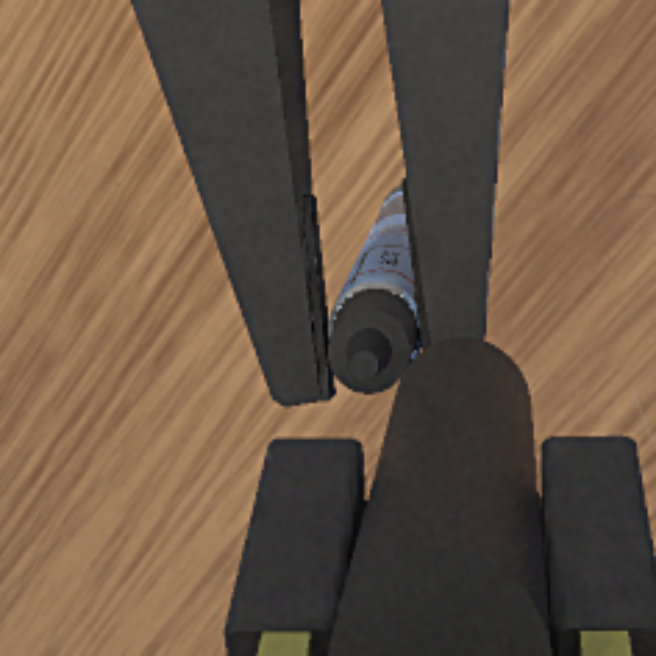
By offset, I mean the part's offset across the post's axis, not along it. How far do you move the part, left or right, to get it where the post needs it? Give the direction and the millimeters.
13 mm left

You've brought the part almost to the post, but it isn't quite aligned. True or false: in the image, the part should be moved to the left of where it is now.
True
